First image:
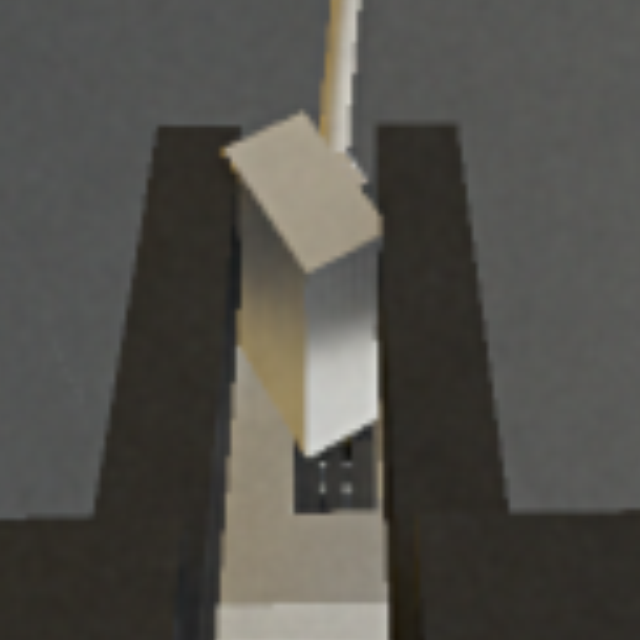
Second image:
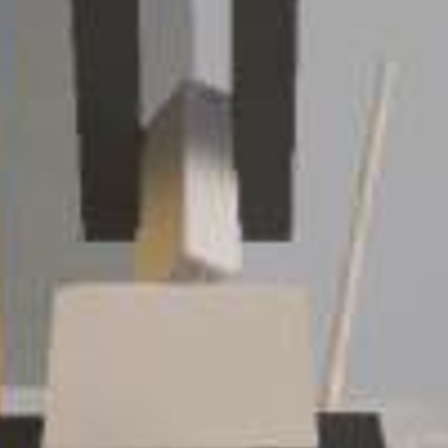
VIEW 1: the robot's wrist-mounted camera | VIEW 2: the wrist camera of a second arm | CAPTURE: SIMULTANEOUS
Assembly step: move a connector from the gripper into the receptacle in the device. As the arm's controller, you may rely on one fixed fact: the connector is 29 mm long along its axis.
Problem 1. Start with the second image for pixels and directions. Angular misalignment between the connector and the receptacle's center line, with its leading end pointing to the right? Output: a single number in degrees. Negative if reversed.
0
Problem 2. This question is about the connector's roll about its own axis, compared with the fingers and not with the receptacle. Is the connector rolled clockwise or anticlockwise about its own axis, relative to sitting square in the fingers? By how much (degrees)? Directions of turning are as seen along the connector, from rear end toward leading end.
anticlockwise, 30 deg
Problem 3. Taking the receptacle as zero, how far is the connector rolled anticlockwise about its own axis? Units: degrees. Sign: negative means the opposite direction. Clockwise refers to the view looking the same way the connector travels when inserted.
30
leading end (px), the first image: [306, 384]
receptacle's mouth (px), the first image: [335, 443]
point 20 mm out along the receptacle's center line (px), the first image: [336, 321]
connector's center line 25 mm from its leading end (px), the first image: [305, 216]
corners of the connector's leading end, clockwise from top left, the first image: [239, 349], [306, 313], [376, 420], [306, 460]
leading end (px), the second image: [186, 290]
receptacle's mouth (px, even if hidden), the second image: [210, 363]
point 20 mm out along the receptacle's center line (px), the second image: [207, 228]
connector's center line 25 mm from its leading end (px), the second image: [185, 138]
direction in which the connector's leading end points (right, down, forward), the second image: [0.00, 0.67, -0.74]
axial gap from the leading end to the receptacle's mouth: 10.3 mm
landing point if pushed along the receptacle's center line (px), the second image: [186, 363]
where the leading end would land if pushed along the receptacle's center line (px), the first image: [307, 444]
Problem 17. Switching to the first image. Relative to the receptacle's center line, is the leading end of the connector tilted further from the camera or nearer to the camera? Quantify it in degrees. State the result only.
0 deg
